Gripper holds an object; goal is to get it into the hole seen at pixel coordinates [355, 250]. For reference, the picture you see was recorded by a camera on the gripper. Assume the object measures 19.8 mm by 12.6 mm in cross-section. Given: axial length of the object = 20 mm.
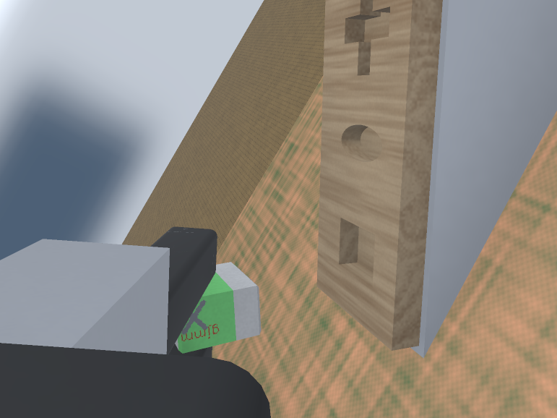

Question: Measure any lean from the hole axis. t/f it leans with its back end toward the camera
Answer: true
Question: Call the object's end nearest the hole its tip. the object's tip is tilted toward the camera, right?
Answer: no
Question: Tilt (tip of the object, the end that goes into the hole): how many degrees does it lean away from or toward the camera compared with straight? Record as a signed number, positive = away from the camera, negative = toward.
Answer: 2°
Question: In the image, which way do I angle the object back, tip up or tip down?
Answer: Tip down
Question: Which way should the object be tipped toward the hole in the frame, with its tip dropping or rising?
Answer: dropping
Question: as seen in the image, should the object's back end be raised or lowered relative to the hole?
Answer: it should be raised.
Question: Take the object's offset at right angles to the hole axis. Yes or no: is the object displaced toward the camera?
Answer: Yes
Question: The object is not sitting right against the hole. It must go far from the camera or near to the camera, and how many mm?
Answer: Far from the camera, by 13.8 mm.
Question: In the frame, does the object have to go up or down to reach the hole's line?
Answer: It has to go up in the frame.
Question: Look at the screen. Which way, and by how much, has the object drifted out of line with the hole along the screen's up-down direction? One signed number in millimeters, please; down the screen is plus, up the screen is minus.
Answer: +9.3 mm
